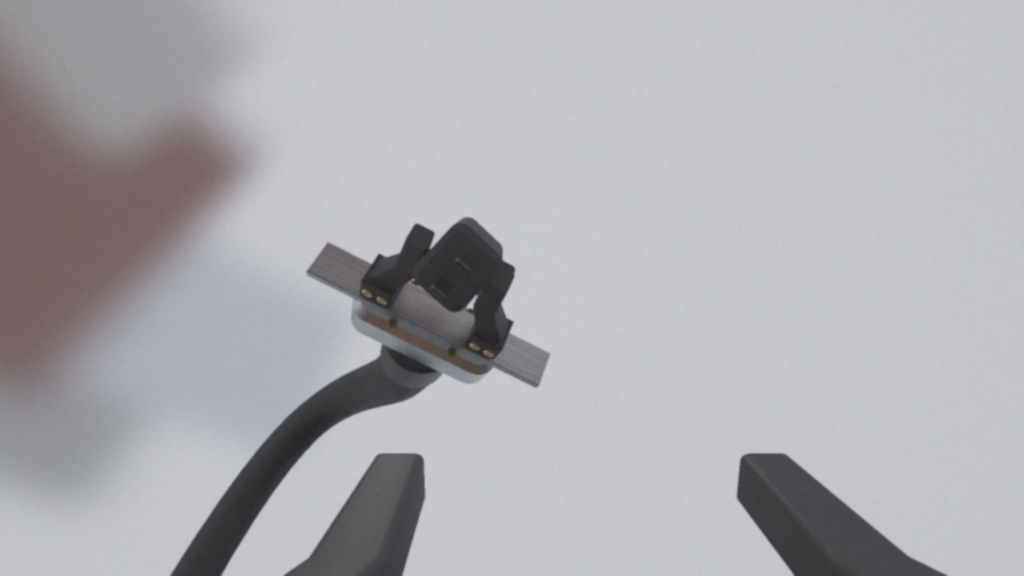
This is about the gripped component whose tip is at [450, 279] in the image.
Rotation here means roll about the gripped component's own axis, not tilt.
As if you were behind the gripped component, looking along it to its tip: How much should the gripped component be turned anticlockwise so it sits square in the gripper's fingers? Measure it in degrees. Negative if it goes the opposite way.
-16
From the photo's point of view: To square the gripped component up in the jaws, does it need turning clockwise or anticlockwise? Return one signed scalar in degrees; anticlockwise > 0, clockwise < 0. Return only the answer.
16
